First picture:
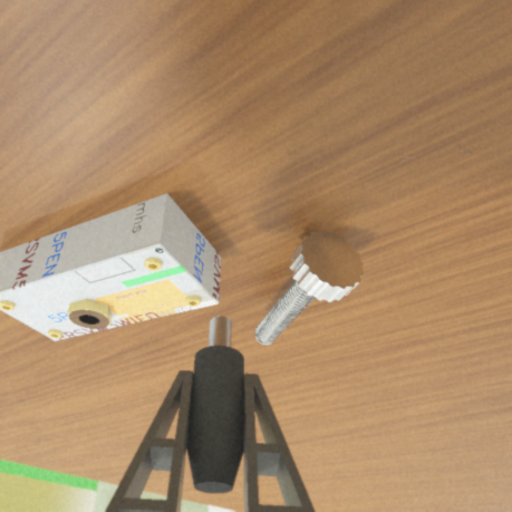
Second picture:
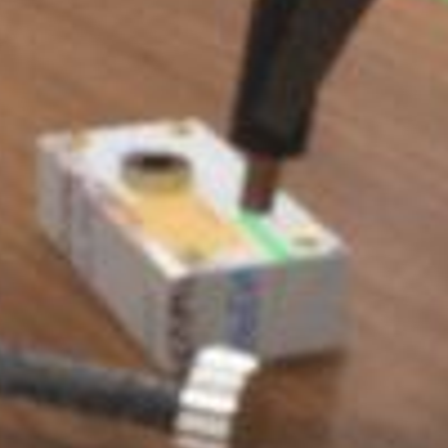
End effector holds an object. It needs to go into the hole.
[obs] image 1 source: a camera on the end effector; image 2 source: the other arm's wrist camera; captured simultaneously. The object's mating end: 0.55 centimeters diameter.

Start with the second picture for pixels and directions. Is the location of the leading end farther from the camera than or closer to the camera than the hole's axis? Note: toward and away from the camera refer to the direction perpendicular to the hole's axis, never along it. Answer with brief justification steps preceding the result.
The second picture: leading end at (254, 212), hole at (156, 162)
The first picture: leading end at (221, 320), hole at (89, 319)
Let g be the gap along the axis, d the offset away from the second picture's camera, and s the offset to the right in the second picture
s ≈ 15.9 mm
In the second picture it looks -7.1 mm out along the axis: 0.93 g + 0.36 d - 0.01 s = -7.1
In the first picture it looks 31.6 mm across the axis (right is positive): -0.92 d - 0.38 s = 31.6
Solving: g = 8.4 mm, d = -40.9 mm
Answer: Closer
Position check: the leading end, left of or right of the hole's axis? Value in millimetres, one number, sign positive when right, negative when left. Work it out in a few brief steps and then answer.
Leading end at (254, 212), hole at (156, 162)
Gap along the axis ≈ 8.4 mm
Pushed straight in, it lands at (252, 263)
Its miss has a component of 99.0 px right
Scale that way ≈ 6.23 px/mm
Offset = 99.0 / 6.23 = 15.9 mm
Answer: 15.9
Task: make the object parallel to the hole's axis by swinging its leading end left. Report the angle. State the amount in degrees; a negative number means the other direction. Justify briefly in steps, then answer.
Leading end at (254, 212)
30 mm back along its center line: (290, 22)
If it were straight, that would be at (266, 19)
The difference has a component of 24.1 px right
At about 7.04 px/mm, that's 24.1 / 7.04 = 3.4 mm
Its tail end leans asin(3.4 / 30) = 7° that way, so its leading end points left
Answer: -7
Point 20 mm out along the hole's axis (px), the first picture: (74, 384)
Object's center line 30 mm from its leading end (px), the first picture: (215, 439)
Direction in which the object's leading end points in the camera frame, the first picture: [0.04, -0.74, 0.67]
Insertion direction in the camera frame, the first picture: [0.04, -0.81, 0.58]
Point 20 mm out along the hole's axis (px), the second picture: (160, 51)
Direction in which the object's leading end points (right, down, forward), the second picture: [-0.19, 0.84, 0.51]
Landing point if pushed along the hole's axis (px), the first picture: (222, 291)
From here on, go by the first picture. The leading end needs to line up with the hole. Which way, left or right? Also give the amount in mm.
Left, 35.5 mm
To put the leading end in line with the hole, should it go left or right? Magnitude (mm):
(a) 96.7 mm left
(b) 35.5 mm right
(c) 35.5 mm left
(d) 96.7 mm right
c
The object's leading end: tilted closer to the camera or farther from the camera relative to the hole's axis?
Farther
